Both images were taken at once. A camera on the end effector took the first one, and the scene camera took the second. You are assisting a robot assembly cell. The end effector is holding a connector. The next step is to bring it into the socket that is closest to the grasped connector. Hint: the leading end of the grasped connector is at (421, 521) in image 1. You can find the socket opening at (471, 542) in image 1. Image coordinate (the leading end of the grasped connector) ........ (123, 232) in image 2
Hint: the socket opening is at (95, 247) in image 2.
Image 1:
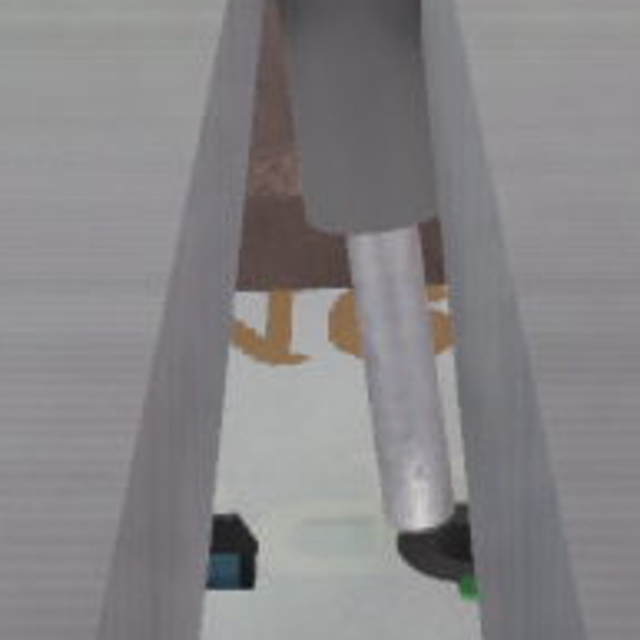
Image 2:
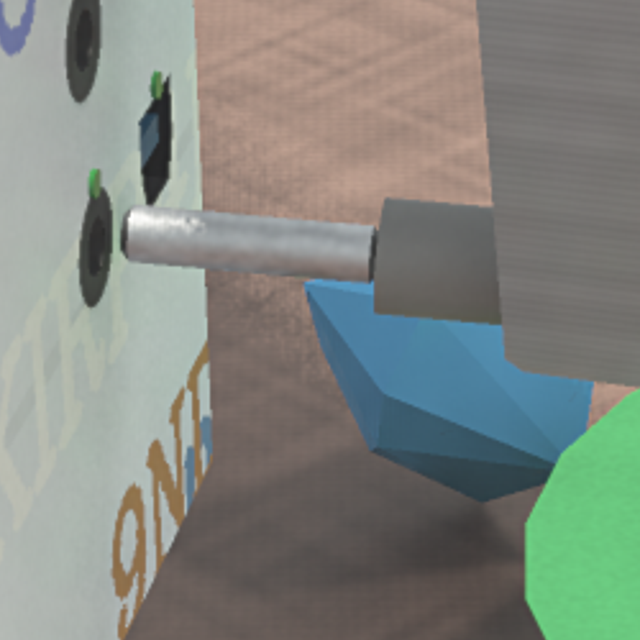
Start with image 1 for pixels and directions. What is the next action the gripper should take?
Tilt the connector's tail end 6° to the right and 3° toward the viewer, pivoting on its tip. Shift the connector 2.7 mm to the right. Then push it straight in.
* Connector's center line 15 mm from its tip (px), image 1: (385, 260)
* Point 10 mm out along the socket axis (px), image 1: (466, 371)
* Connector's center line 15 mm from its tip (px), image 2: (337, 251)
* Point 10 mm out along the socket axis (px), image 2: (236, 259)
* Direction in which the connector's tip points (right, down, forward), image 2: [-0.98, -0.10, 0.14]
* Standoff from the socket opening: 1.2 mm
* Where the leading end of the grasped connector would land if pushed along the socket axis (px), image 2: (106, 231)
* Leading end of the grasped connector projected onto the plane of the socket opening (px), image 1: (422, 542)
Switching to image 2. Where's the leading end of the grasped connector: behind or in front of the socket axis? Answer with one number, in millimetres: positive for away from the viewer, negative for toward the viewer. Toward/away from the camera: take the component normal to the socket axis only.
2.5
